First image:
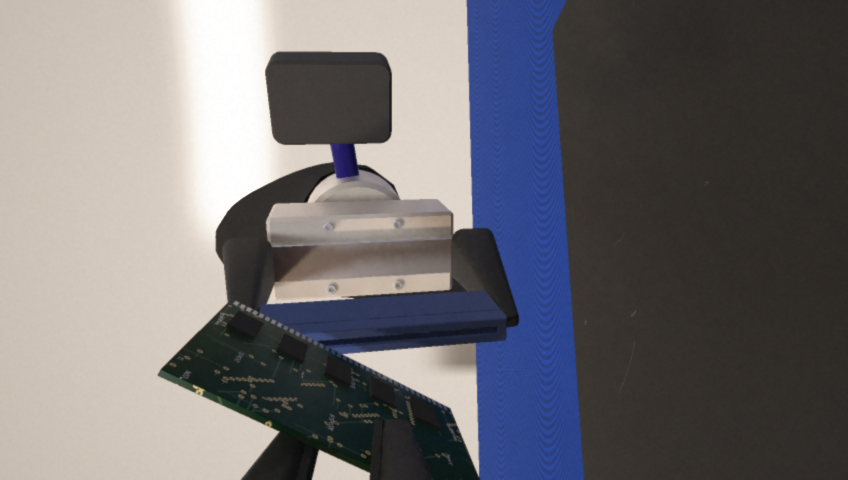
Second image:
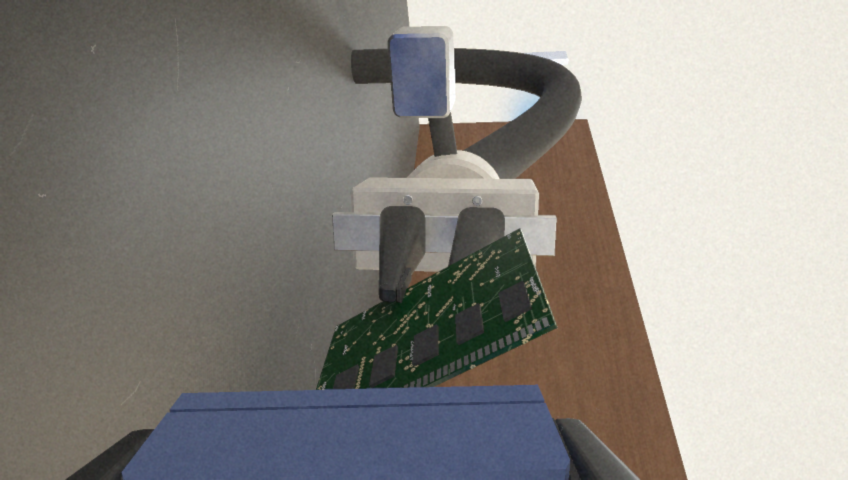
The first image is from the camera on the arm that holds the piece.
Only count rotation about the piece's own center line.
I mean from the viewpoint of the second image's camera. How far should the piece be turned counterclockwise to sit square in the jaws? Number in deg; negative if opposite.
-30

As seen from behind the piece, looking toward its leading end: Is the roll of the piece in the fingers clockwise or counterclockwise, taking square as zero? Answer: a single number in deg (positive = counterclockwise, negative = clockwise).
-30
